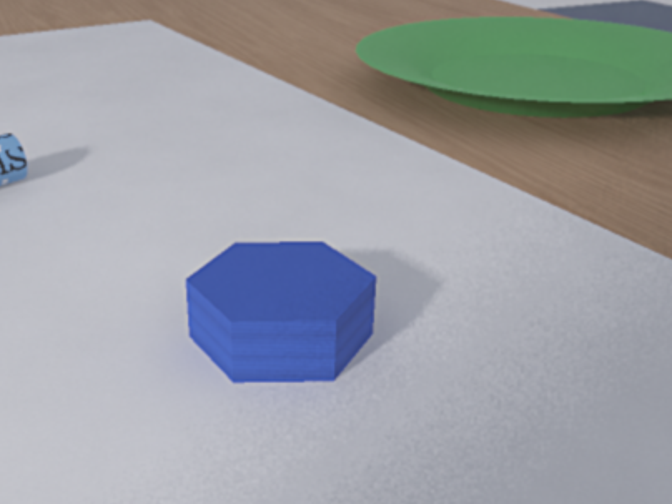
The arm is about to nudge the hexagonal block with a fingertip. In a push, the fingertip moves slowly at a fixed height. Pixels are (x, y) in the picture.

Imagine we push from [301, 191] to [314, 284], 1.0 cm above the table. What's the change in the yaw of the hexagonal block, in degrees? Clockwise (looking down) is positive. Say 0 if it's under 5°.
13
